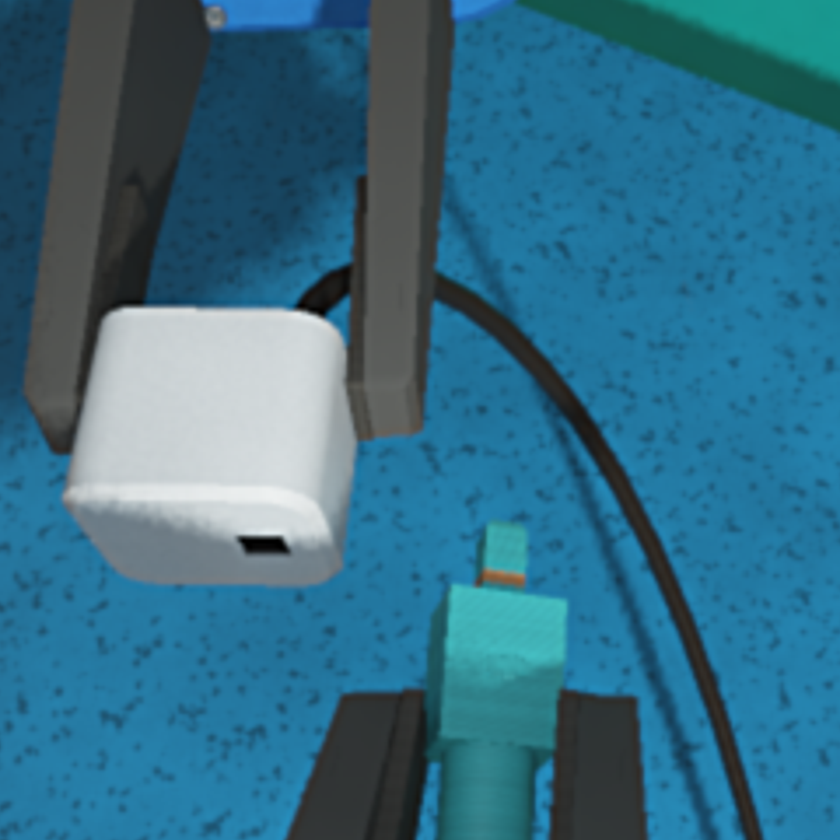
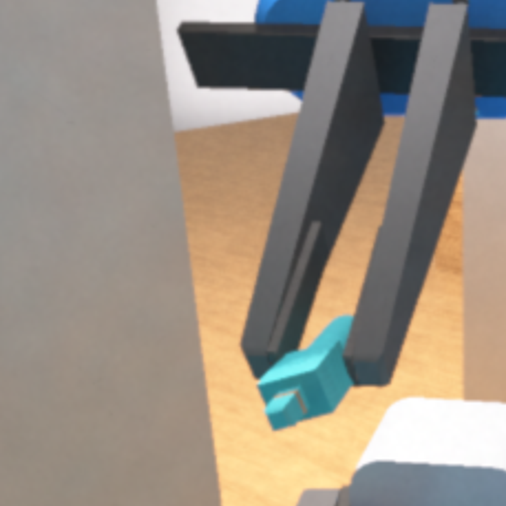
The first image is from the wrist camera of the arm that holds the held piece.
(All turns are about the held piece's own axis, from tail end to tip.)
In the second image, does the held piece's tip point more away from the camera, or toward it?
toward
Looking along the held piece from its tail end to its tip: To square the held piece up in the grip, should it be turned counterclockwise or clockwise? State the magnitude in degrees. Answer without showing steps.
counterclockwise, 19 degrees
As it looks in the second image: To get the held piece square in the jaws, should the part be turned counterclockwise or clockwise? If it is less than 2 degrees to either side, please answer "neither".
clockwise
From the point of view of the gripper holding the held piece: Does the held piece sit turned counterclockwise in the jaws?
no
